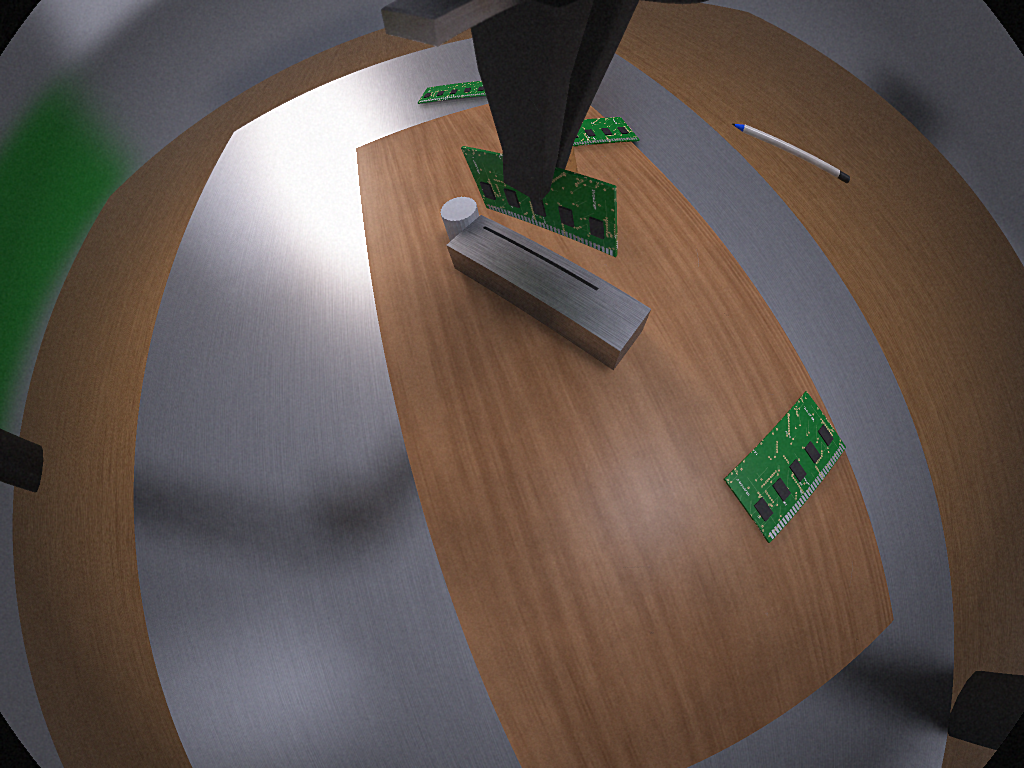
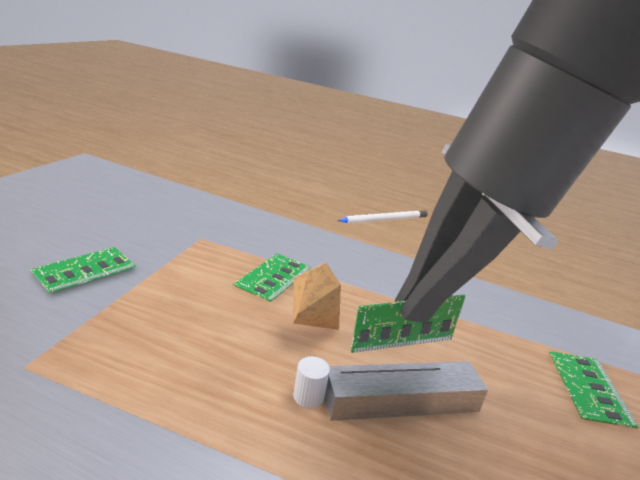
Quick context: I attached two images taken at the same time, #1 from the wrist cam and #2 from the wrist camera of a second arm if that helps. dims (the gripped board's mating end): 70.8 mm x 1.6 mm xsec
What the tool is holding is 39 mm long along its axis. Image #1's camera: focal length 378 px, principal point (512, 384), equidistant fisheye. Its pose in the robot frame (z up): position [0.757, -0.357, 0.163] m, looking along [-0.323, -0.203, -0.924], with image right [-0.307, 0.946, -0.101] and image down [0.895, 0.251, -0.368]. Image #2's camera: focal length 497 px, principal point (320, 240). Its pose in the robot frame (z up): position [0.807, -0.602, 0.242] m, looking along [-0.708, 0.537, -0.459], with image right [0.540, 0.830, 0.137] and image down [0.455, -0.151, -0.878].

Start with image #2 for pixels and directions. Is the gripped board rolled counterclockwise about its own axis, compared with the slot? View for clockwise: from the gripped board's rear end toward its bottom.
Yes
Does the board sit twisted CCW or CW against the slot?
It sits twisted 3° CCW.
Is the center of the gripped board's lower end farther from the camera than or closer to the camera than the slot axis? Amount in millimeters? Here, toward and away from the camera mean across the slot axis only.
Farther, 4.9 mm
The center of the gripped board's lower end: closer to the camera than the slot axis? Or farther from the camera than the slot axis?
Farther
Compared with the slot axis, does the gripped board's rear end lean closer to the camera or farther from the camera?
Closer
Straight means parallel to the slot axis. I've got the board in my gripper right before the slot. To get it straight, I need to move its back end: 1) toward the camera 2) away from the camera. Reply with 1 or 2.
2
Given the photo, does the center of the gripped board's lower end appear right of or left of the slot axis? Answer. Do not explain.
Right
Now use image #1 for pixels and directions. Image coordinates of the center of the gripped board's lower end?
(546, 228)
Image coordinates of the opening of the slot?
(536, 254)
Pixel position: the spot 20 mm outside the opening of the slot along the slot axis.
(534, 226)
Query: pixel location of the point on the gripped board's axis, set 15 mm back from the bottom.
(541, 205)
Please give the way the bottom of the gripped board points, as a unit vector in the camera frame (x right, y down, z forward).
[0.23, 0.33, 0.92]
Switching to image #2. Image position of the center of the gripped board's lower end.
(402, 345)
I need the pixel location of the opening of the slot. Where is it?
(391, 370)
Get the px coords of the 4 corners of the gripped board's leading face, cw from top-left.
(352, 351), (448, 338), (449, 340), (353, 353)
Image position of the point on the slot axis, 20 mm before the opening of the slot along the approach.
(398, 347)
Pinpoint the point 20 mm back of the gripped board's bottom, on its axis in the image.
(407, 323)
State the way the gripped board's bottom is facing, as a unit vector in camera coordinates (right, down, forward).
[-0.08, 0.82, 0.57]
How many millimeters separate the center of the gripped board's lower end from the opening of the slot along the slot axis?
18.8 mm
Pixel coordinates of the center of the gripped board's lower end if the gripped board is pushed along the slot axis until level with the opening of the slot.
(396, 367)
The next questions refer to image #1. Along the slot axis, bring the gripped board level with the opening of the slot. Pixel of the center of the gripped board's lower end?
(547, 254)
